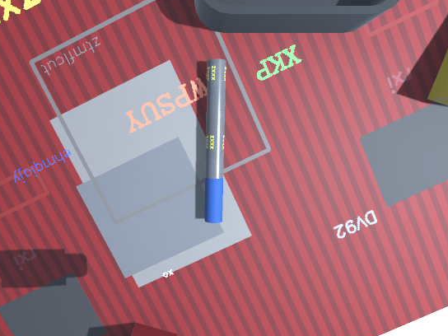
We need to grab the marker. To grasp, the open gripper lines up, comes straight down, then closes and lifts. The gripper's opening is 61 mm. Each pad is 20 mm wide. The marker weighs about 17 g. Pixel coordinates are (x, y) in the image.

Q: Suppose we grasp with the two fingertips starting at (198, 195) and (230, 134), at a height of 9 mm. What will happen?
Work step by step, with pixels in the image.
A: Way in: a finger hits the marker at (221, 128).
Answer: A finger hits the marker on the way in.
